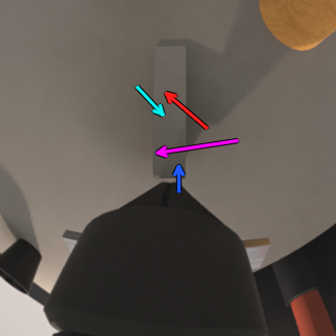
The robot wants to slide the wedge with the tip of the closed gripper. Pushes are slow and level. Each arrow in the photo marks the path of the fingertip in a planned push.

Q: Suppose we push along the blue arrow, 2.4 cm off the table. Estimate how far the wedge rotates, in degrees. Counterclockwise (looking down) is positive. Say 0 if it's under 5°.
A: 0
